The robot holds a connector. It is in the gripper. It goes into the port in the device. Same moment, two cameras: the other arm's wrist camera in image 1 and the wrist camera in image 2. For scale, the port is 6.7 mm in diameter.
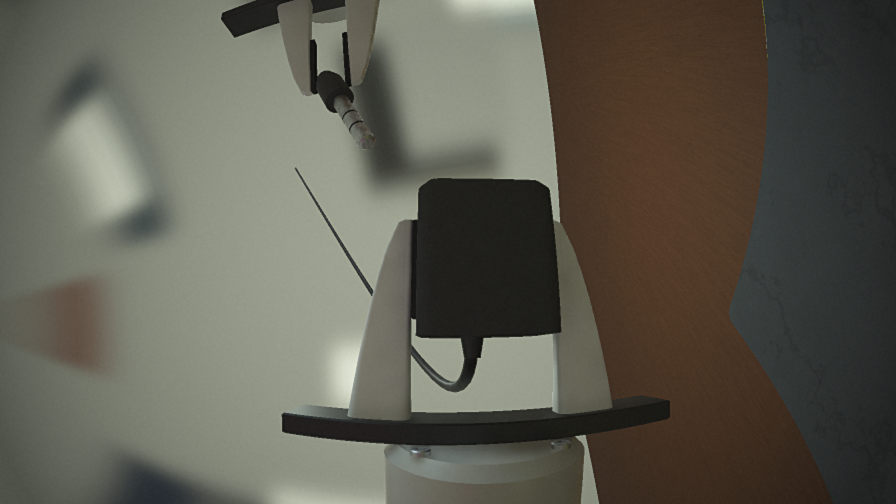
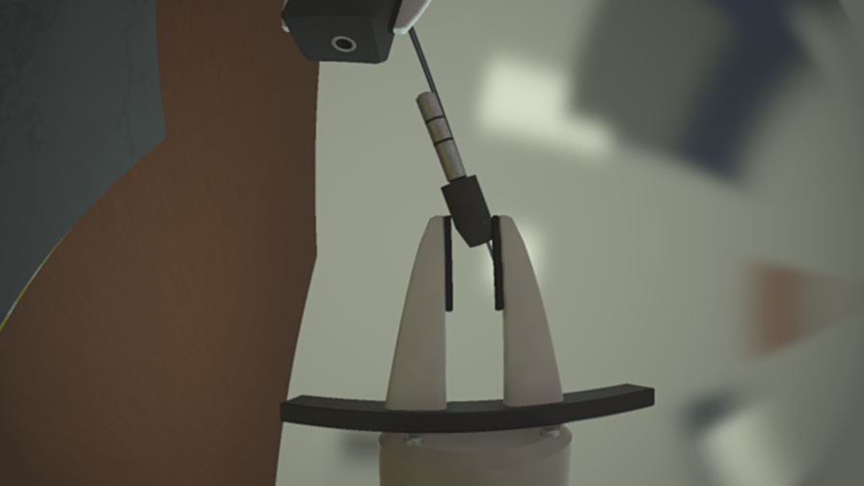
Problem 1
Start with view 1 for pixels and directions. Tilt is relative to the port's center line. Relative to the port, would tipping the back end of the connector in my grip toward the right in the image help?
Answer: Yes
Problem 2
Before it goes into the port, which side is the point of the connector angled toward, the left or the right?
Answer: It's angled toward the right.
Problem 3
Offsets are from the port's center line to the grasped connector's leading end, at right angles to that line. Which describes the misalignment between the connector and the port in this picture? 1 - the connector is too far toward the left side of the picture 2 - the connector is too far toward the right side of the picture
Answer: 1
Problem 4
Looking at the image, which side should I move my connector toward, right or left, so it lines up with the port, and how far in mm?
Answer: Right, 33.2 mm
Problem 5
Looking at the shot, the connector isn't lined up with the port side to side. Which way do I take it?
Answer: Right
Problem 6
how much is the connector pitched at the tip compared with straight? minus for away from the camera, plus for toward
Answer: +15°
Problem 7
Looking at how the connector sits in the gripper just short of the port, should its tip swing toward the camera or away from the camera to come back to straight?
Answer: Its tip should swing 15° away from the camera.
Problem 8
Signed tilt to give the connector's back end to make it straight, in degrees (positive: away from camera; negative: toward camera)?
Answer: -15°
